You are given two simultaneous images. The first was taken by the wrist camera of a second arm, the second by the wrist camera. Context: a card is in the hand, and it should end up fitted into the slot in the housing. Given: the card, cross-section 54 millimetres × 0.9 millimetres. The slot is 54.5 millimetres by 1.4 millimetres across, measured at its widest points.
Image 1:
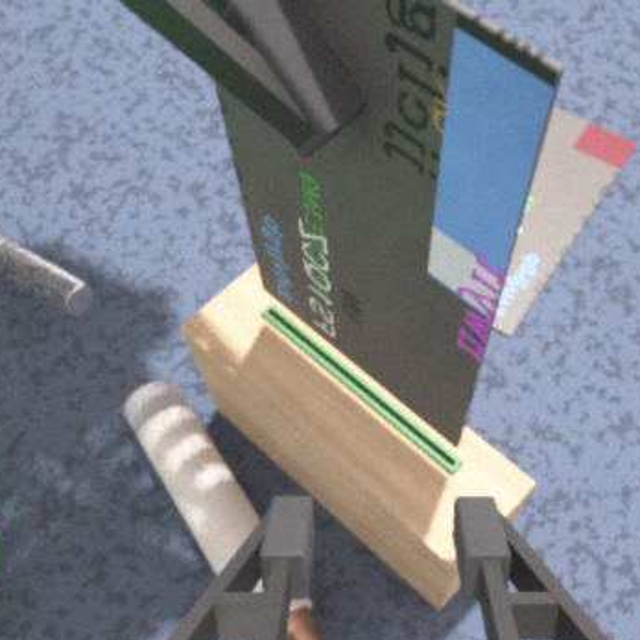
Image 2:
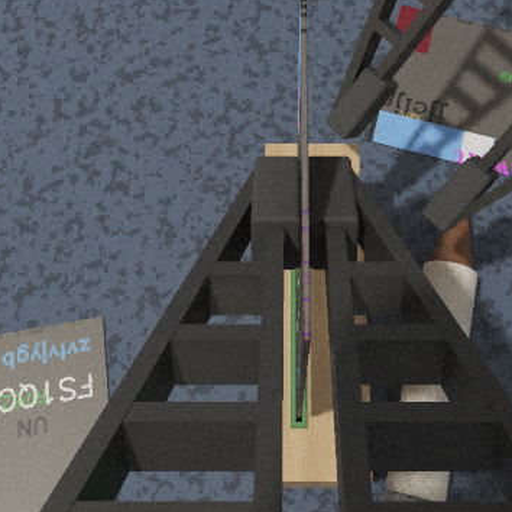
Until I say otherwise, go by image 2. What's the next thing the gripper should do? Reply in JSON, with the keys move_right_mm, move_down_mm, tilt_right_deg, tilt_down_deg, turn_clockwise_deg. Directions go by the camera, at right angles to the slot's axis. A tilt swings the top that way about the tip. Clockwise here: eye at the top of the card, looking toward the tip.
{"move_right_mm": 0.0, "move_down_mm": 0.0, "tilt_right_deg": 0, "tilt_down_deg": 0, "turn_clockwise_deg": 0}
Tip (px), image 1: (356, 364)
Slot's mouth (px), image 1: (357, 383)
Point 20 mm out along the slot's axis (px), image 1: (355, 334)
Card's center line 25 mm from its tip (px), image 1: (353, 293)
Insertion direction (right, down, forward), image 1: [0.00, 0.39, 0.92]
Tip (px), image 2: (298, 292)
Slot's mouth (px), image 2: (298, 301)
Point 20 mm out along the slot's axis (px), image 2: (299, 279)
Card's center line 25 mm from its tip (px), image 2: (300, 262)
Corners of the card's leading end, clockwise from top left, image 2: (296, 188), (300, 188), (301, 410), (297, 410)
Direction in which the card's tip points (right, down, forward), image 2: [0.00, 0.46, 0.89]
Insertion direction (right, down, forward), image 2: [0.00, 0.46, 0.89]
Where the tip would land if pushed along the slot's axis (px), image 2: (298, 301)
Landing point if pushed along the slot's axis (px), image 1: (357, 383)
